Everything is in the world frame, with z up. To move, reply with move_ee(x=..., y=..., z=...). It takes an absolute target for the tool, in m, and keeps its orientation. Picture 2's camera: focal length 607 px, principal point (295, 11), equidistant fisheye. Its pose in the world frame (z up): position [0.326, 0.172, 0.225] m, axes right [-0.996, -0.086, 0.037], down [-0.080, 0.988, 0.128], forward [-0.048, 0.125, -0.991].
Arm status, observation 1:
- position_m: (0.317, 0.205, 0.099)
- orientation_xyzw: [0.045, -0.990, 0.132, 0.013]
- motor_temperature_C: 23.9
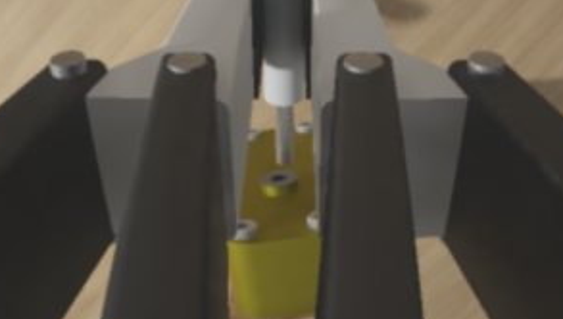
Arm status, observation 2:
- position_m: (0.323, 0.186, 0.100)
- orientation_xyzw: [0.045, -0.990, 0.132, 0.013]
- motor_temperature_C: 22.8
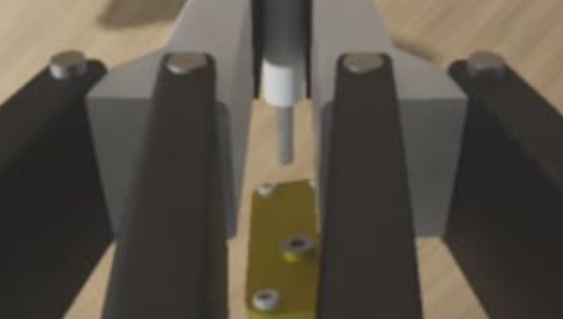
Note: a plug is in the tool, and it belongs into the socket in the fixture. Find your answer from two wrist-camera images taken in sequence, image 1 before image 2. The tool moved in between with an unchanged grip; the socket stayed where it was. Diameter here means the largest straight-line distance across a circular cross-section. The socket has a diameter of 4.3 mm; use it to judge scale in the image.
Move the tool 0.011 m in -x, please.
move_ee(x=0.312, y=0.186, z=0.100)
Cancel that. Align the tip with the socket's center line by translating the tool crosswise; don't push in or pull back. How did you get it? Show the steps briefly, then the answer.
Now at (0.323, 0.186, 0.100)
Move by (0.000, 0.000, -0.008)
x: 0.323 + 0.000 = 0.323
y: 0.186 + 0.000 = 0.186
z: 0.100 - 0.008 = 0.092
So: move_ee(x=0.323, y=0.186, z=0.092)
